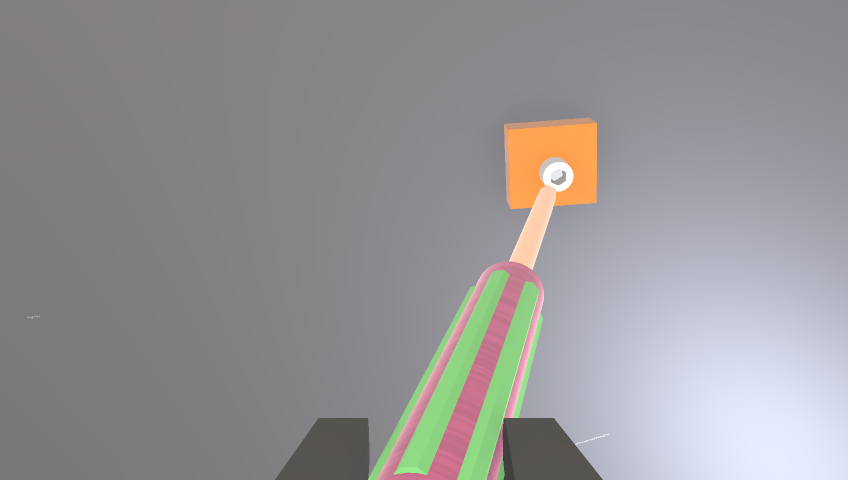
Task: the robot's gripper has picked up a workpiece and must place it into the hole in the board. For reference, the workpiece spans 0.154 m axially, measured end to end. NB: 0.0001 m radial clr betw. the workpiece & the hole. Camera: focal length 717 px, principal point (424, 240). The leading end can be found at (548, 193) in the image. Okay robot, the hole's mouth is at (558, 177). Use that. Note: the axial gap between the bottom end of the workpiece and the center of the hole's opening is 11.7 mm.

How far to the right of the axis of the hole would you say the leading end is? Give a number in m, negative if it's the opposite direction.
-0.005
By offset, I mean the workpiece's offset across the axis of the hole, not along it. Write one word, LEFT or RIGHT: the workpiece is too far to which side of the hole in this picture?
LEFT
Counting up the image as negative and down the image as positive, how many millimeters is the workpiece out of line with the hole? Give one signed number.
+2 mm
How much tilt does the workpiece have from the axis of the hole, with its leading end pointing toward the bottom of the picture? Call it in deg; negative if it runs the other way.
1
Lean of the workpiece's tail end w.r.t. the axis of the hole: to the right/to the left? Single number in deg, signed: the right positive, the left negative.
-16
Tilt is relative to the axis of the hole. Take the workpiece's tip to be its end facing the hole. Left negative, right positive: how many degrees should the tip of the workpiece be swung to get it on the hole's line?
-16°
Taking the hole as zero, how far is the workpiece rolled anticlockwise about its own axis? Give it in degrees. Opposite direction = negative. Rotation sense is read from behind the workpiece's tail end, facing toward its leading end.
-1
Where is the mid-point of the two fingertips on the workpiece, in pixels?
(435, 435)
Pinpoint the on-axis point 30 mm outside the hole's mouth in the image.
(580, 203)
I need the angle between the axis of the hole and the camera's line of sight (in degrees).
18°
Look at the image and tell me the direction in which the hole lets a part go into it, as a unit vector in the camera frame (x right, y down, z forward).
[-0.02, -0.33, 0.95]
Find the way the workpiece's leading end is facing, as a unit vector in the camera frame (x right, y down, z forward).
[0.25, -0.30, 0.92]
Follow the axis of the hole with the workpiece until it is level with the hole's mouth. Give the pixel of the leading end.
(541, 183)
